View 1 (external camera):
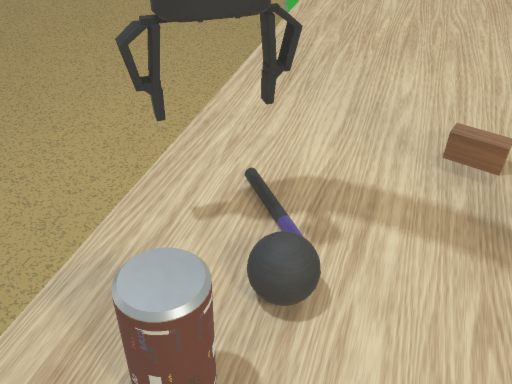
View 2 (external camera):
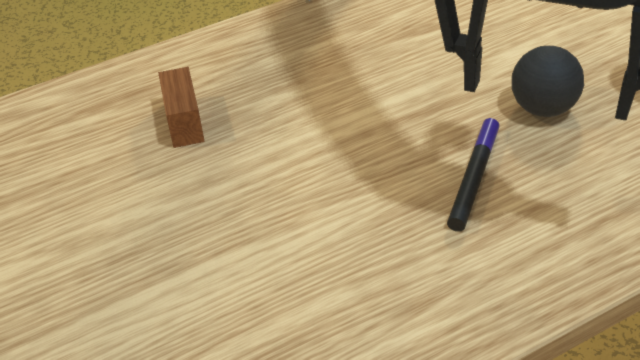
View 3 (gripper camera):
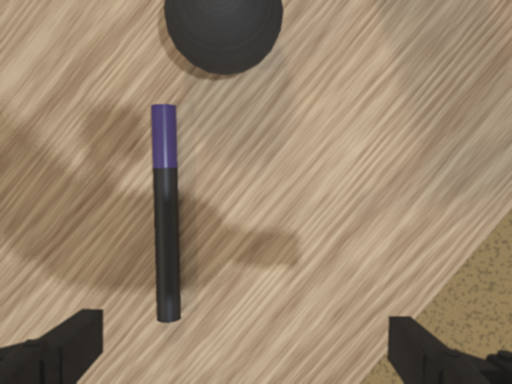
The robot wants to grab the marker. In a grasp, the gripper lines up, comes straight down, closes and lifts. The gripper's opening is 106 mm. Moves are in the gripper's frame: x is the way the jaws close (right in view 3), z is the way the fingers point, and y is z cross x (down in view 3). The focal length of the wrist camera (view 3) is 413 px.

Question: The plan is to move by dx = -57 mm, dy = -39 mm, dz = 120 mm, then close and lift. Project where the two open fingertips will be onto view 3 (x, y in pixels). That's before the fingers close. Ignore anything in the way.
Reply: [86, 199] and [246, 202]

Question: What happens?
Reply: It's held firmly, and lifts cleanly.

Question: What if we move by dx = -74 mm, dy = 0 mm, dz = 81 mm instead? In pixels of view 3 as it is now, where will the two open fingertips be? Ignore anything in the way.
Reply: [28, 272] and [213, 276]

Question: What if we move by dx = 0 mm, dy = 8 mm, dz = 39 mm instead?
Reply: [135, 314] and [361, 320]

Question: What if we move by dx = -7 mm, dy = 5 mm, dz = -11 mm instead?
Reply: [73, 357] and [377, 364]

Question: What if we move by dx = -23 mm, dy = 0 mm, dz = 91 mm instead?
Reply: [122, 270] and [301, 274]
